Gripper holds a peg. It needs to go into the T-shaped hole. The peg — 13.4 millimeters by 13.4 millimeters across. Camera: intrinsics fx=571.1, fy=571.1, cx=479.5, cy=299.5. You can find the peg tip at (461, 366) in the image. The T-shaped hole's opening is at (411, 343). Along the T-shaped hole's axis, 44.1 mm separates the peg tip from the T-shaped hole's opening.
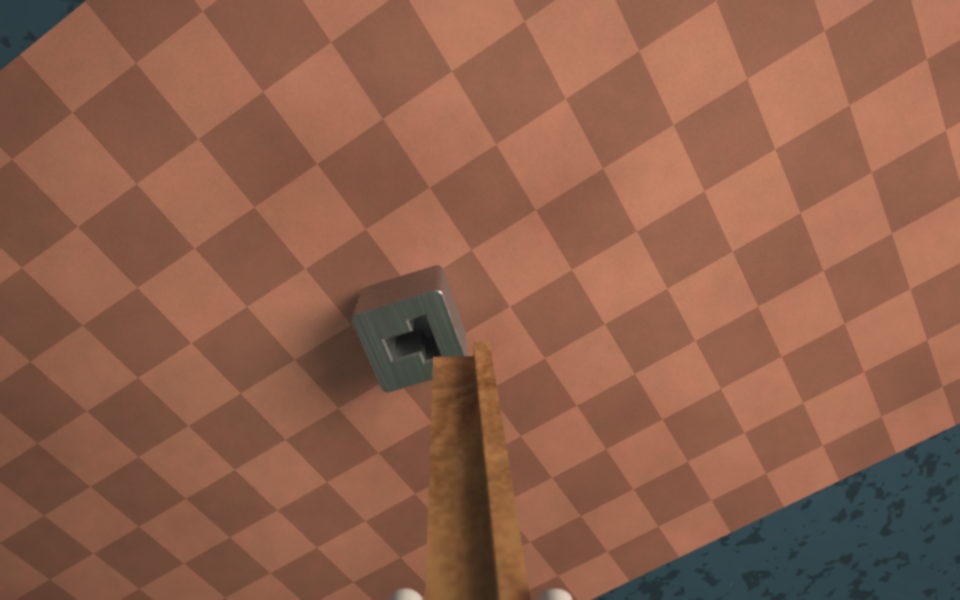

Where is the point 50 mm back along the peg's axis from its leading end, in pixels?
(470, 525)

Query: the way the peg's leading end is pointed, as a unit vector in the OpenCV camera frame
[-0.06, -0.40, 0.91]

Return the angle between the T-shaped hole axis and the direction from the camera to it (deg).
28 degrees

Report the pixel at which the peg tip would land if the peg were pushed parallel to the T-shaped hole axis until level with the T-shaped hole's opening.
(457, 294)

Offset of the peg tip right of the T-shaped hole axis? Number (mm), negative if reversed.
14.0

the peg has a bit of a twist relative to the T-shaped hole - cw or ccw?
cw

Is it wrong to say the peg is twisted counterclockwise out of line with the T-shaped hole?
Yes

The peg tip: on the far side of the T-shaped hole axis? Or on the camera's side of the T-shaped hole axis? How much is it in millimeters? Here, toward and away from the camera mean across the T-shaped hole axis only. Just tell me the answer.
Camera's side, 17.6 mm

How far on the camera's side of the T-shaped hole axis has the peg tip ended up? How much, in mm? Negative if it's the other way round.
17.6
